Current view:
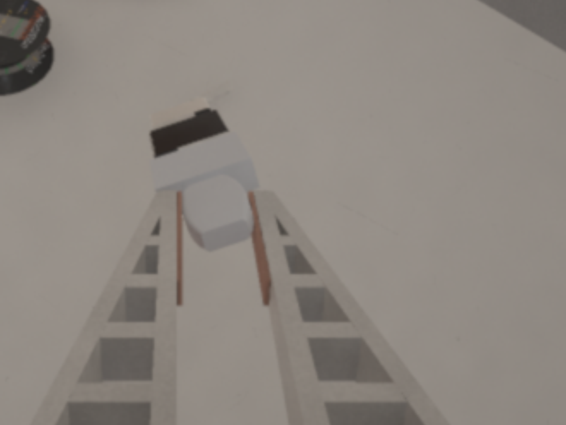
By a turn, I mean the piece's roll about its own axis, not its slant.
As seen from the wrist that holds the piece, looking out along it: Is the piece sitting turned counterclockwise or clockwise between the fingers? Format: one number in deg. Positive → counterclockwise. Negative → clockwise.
17
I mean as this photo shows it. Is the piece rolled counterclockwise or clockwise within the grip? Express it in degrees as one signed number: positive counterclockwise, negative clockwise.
17
